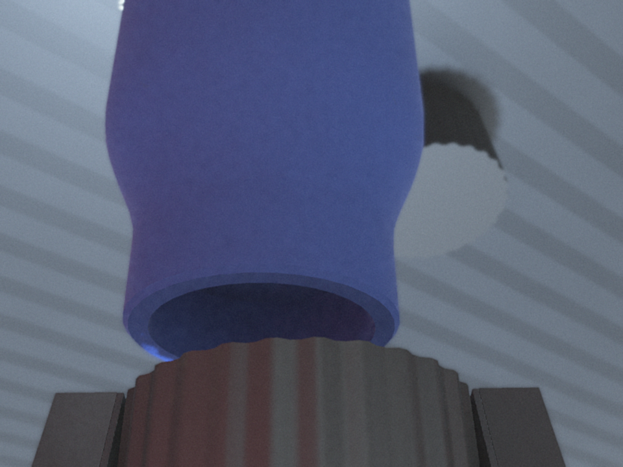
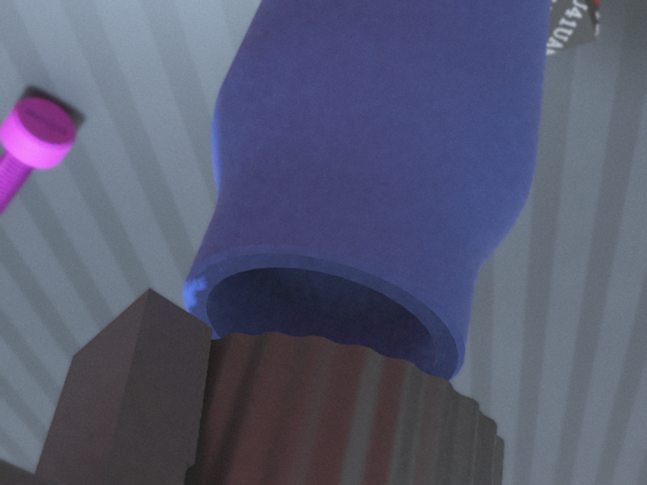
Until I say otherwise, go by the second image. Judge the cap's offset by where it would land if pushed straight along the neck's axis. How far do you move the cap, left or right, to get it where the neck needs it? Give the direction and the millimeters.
4.1 mm left

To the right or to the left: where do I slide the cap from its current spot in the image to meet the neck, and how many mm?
To the left, 4.1 mm

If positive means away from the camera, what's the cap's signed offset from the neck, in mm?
+3.4 mm

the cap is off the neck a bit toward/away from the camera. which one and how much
away, 3.4 mm

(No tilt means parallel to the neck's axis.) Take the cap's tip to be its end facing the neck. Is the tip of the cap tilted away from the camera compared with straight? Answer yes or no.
yes

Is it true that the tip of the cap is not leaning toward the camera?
Yes

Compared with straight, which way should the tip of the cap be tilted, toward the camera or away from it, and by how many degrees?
Toward the camera, 2°
